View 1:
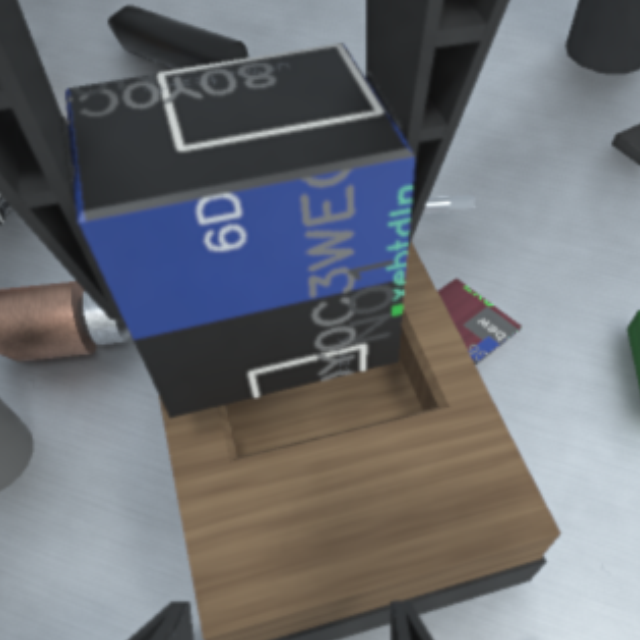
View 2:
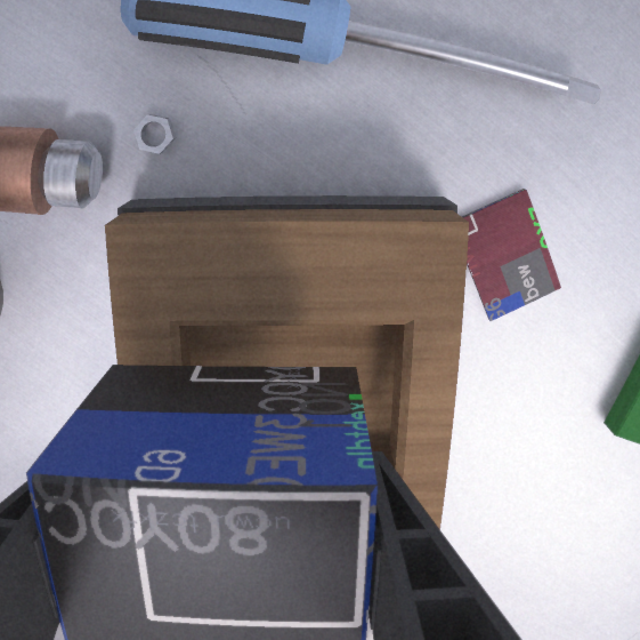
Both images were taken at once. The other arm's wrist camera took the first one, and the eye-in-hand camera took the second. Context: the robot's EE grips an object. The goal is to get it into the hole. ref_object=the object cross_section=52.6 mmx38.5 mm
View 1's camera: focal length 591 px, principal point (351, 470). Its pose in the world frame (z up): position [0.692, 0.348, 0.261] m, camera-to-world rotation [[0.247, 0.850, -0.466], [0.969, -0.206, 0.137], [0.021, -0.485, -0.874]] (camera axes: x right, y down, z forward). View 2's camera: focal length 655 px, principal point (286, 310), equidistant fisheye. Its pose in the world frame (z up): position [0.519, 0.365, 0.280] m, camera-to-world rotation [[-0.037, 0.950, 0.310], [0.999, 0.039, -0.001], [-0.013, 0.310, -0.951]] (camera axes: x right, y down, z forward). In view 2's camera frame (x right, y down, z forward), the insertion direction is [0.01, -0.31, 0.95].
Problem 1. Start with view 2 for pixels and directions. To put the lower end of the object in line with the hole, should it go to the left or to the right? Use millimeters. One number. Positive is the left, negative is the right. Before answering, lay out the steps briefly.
Leading end at (235, 445), hole at (292, 405)
Gap along the axis ≈ 18.6 mm
Pushed straight in, it lands at (241, 408)
Its miss has a component of 50.0 px to the left
Scale that way ≈ 4.03 px/mm
Offset = 50.0 / 4.03 = 12.4 mm
Answer: -12.4

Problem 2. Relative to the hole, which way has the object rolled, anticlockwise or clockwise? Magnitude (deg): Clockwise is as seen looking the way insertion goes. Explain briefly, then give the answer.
Across its leading end, its midline runs from (126, 442) to (349, 446)
Matched to the hole, that would run from (126, 442) to (349, 446)
So it's rolled about 0°
Answer: 0°

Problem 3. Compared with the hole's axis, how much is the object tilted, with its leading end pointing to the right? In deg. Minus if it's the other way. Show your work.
Leading end at (235, 445)
50 mm back along its center line: (202, 588)
If it were straight, that would be at (210, 599)
The difference has a component of 8.9 px to the left
At about 6.33 px/mm, that's 8.9 / 6.33 = 1.4 mm
Its rear end leans asin(1.4 / 50) = 2° that way, so its leading end points to the right
Answer: 2

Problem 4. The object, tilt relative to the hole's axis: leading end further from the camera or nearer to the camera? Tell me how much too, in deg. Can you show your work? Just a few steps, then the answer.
If it were straight, the object would be seen about 30° from end-on
It's seen about 28° from end-on
Its rear end leans 30 - 28 = 2° nearer to the camera, so its leading end points further from the camera
Answer: 2° further

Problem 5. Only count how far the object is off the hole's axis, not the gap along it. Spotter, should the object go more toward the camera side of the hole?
Yes

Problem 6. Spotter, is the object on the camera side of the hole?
No

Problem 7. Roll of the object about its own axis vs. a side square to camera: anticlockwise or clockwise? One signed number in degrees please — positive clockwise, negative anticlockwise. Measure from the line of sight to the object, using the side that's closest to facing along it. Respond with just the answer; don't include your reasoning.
-14

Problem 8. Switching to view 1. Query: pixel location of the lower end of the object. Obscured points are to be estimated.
(268, 332)

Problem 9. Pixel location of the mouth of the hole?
(319, 367)

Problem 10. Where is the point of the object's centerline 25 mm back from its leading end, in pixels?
(252, 244)

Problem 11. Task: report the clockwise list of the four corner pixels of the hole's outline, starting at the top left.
(207, 333), (390, 295), (439, 402), (236, 452)

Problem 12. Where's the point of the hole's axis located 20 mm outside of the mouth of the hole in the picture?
(317, 314)

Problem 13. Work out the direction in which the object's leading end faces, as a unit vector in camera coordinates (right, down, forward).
[0.02, 0.52, 0.86]

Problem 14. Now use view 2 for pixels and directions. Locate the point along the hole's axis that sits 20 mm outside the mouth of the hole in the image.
(291, 445)

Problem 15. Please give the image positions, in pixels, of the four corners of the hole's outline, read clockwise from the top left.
(177, 328), (405, 327), (396, 472), (189, 473)

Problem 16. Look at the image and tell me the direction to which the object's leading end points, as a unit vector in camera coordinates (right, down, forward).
[0.04, -0.27, 0.96]

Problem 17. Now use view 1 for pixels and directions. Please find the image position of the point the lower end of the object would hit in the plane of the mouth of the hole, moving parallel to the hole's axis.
(275, 380)
